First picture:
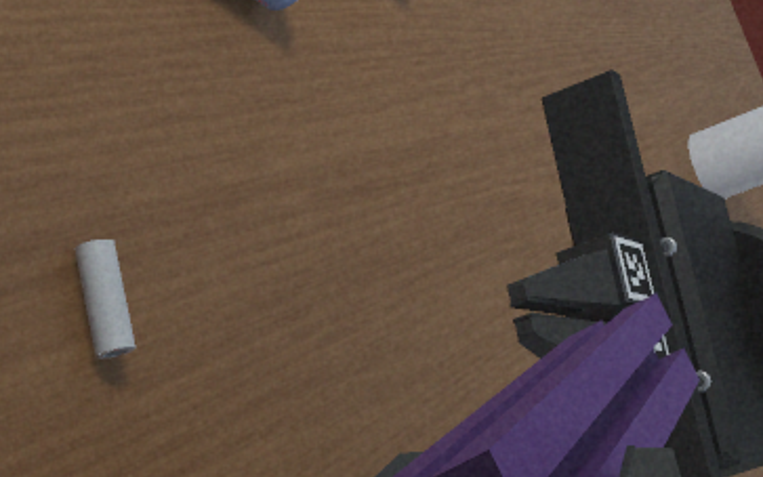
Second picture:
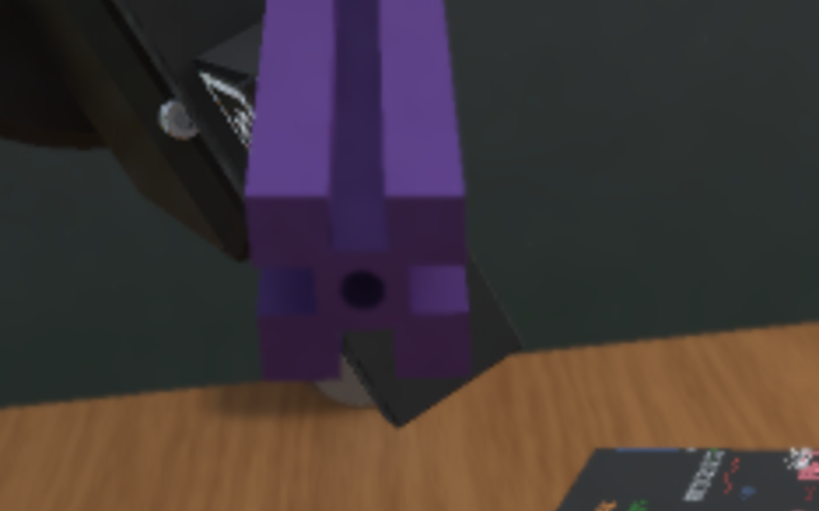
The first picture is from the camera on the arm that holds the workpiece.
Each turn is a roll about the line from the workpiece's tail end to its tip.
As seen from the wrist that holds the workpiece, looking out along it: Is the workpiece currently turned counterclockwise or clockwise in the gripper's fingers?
Counterclockwise
